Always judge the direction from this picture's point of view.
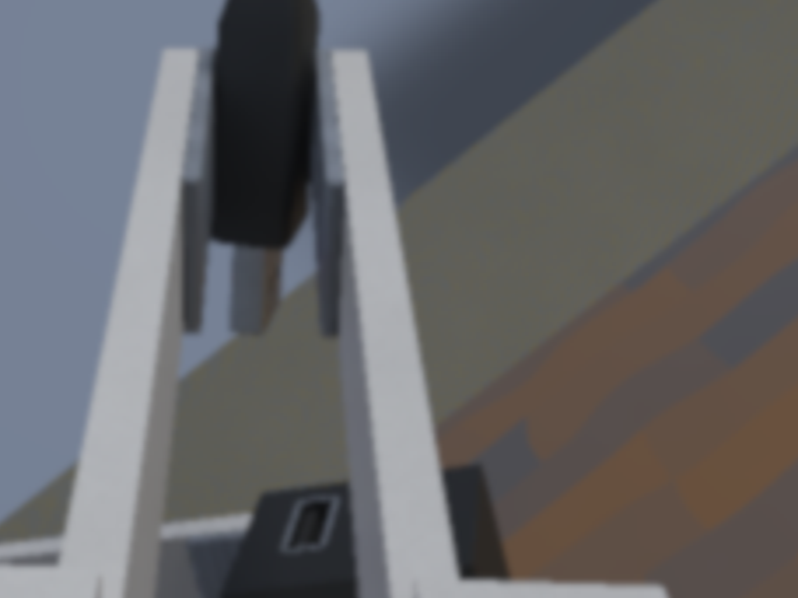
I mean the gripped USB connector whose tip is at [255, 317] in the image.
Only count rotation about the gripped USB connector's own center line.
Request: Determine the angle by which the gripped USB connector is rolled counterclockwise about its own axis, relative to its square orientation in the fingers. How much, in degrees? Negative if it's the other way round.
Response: -11.4

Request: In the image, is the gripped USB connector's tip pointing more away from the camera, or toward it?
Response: away
